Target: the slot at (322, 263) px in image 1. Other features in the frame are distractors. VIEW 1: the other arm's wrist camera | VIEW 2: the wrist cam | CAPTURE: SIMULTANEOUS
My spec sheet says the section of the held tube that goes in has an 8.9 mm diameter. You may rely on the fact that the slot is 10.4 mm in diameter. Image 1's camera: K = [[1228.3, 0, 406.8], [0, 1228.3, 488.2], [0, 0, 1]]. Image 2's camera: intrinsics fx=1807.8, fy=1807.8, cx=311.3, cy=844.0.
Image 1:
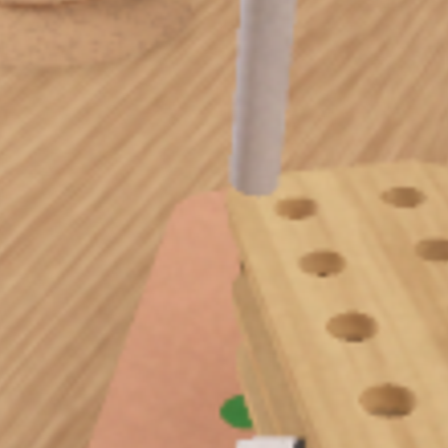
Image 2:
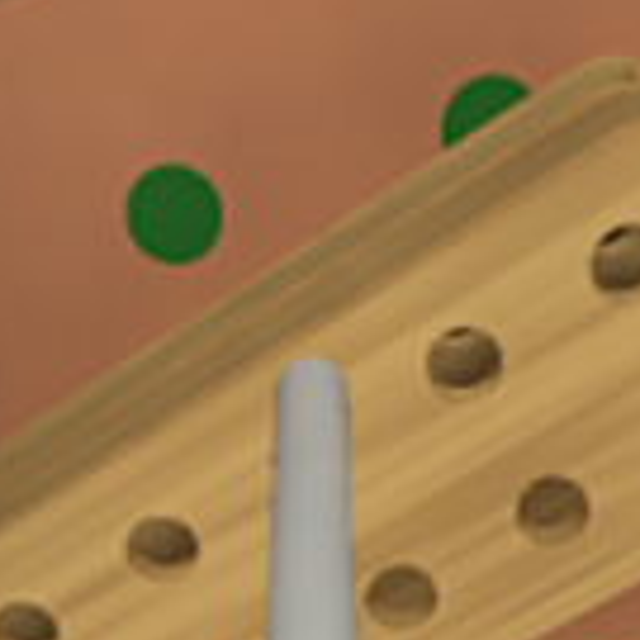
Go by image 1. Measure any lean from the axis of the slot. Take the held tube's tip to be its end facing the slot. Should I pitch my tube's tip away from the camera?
No.
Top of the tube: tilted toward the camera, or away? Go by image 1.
Toward
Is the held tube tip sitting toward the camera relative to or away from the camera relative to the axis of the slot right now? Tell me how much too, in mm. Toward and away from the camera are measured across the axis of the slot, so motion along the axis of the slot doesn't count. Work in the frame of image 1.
toward, 17 mm
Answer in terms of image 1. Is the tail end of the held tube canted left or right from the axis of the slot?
right
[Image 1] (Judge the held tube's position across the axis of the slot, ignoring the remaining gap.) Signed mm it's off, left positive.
13 mm
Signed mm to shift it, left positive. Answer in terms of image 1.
-13 mm
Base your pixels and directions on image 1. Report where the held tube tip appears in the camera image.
(254, 185)
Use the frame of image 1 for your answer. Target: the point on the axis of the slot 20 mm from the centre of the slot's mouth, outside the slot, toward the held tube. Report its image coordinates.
(322, 172)
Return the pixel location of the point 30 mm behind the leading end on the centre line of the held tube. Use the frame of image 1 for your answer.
(267, 20)
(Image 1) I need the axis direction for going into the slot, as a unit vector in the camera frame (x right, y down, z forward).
[-0.04, 0.77, 0.64]
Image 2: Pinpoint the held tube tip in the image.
(312, 389)
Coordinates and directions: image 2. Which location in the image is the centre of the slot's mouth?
(464, 365)
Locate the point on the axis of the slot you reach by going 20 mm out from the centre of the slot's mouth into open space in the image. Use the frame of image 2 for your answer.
(475, 419)
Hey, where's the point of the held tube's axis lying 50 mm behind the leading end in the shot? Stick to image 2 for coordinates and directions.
(311, 622)
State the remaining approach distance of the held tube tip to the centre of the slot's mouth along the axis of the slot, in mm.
26 mm
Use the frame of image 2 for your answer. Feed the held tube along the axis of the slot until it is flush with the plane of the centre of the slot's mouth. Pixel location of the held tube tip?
(311, 322)
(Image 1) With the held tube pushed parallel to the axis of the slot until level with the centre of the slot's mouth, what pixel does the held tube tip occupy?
(259, 307)
